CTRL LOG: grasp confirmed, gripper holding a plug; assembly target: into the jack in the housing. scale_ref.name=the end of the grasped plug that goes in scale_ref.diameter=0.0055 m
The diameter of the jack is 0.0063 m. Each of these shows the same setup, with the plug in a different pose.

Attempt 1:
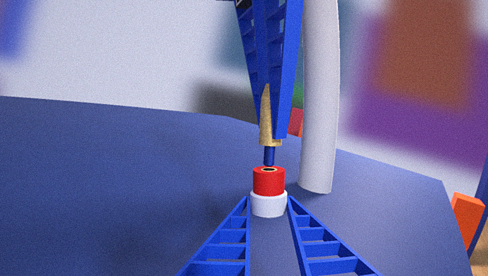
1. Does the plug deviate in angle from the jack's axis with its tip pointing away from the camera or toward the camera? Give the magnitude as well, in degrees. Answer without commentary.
toward, 1 degree
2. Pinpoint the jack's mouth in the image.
(268, 169)
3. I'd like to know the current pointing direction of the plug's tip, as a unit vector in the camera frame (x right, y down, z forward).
[-0.05, 0.99, 0.12]

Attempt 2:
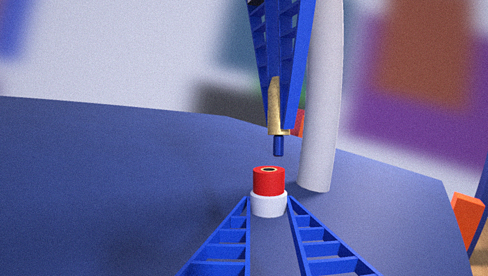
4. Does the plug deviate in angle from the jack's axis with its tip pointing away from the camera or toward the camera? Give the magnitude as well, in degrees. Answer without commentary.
toward, 9 degrees
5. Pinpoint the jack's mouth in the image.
(268, 169)
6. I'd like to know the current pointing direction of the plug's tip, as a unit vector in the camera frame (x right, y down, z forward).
[-0.02, 1.00, -0.03]

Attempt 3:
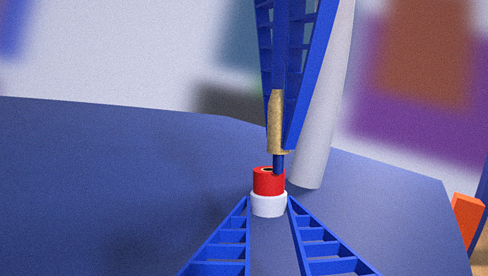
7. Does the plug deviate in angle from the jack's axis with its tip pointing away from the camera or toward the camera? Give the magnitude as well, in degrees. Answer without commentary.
away, 3 degrees
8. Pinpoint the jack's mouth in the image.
(268, 169)
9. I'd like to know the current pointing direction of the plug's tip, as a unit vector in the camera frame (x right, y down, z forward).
[-0.01, 0.98, 0.17]

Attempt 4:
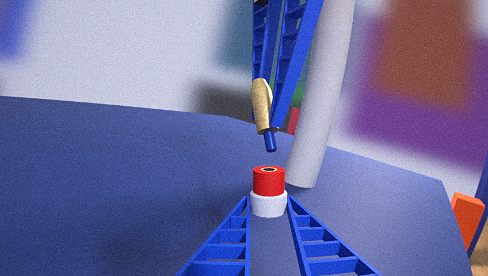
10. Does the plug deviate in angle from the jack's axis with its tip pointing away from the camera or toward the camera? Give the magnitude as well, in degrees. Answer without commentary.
toward, 24 degrees
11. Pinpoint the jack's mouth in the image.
(268, 169)
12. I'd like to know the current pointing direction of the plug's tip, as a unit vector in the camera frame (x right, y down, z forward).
[0.15, 0.94, -0.30]

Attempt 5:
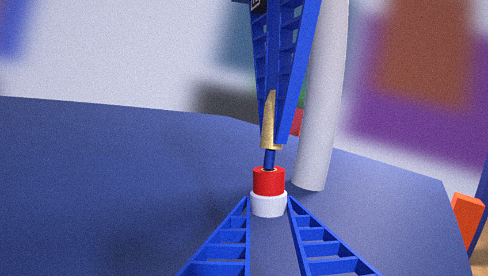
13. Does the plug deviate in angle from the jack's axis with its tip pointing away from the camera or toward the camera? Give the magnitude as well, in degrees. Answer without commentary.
toward, 8 degrees
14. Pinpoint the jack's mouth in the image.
(268, 169)
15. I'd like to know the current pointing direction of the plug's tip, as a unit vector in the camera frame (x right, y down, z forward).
[-0.12, 0.99, 0.00]

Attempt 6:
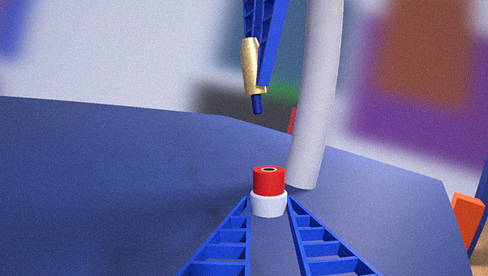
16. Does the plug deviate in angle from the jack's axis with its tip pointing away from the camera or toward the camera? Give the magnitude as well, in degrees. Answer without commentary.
away, 3 degrees
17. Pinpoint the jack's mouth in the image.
(268, 169)
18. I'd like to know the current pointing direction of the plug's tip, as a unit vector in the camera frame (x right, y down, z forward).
[0.12, 0.98, 0.17]

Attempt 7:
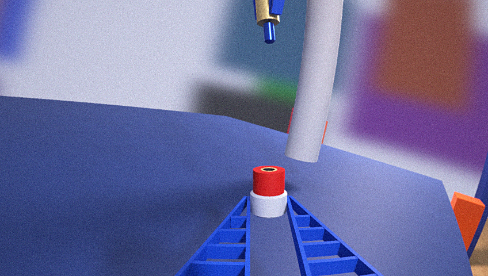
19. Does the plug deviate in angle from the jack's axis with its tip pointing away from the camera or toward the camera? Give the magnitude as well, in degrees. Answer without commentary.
toward, 7 degrees
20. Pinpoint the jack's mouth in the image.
(268, 169)
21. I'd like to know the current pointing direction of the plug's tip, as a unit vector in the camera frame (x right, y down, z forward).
[0.06, 1.00, 0.01]

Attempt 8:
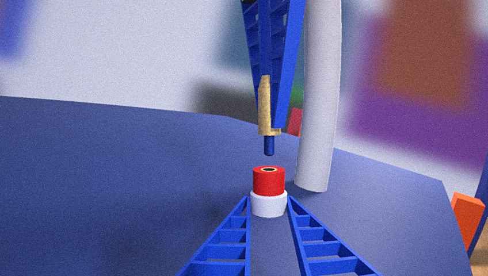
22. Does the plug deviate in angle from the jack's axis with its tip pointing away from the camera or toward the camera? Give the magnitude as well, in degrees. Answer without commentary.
0 degrees
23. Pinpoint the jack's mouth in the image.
(268, 169)
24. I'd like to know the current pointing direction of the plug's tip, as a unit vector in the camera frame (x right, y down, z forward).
[0.00, 0.99, 0.13]
